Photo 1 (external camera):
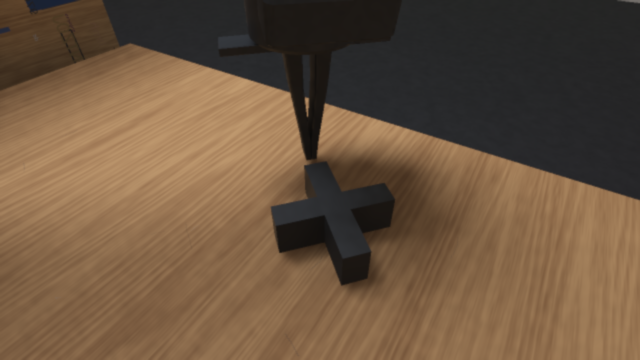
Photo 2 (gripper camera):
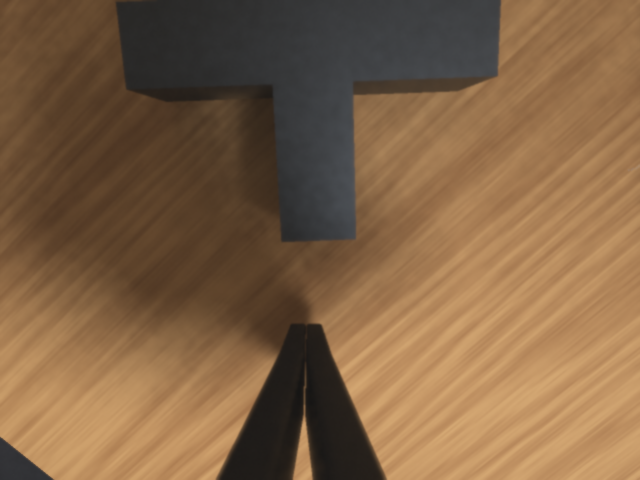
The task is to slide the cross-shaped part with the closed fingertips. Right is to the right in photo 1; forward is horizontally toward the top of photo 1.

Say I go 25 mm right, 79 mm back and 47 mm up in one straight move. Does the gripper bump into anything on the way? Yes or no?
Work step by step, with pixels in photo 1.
Path of the gripper's tip: [309, 153] to [344, 168]
Height above the table: 9 mm to 56 mm
After 34 mm, a finger hits the cross-shaped part at [326, 161].
Answer: Yes
